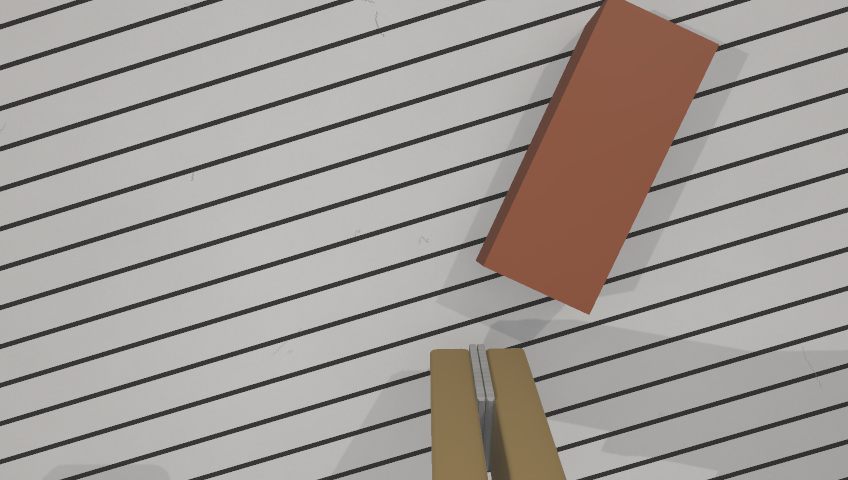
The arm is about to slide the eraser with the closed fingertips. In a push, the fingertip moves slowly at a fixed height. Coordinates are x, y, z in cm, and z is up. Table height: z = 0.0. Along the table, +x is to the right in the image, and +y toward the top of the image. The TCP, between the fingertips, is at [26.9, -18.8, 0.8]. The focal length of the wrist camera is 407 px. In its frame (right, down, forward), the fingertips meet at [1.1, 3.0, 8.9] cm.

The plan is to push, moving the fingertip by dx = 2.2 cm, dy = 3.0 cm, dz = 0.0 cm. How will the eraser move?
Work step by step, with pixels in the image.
The push goes from [474, 378] to [578, 243].
In the image, it goes mostly up.
The center of mass is at [587, 161].
The push's line passes right of the center of mass.
Pushing up, right of the center of mass, turns it counterclockwise.
Answer: It slides, and turns counterclockwise by about 15° (seen from above).
